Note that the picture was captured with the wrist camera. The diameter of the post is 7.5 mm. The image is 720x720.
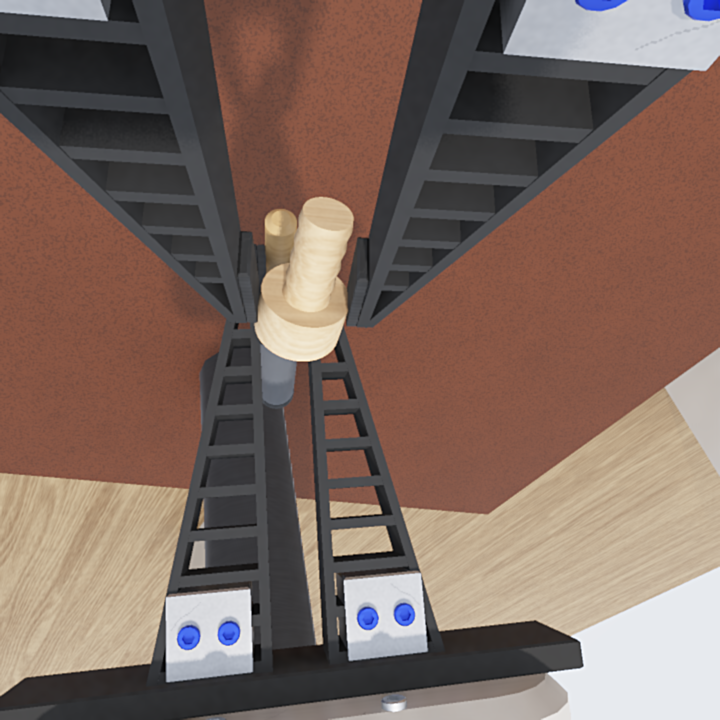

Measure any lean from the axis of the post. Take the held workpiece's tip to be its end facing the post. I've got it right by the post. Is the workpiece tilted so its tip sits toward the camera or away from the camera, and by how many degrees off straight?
Tip toward the camera, 18.2°
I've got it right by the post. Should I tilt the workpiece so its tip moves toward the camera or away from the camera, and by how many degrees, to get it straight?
Tip away from the camera, 18.2°
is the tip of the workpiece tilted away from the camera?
no
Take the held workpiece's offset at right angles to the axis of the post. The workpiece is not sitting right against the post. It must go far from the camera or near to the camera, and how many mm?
Far from the camera, by 28.8 mm.
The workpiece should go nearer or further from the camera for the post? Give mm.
Further, 28.8 mm.
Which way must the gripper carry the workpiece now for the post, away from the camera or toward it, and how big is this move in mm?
Away from the camera, 28.8 mm.
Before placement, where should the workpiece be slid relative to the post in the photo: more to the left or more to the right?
It should be slid more to the left.
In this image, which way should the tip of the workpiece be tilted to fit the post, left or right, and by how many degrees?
Right, 7.3 degrees
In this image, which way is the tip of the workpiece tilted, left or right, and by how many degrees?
Left, 7.3 degrees
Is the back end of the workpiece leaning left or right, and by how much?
Right, 7.3°
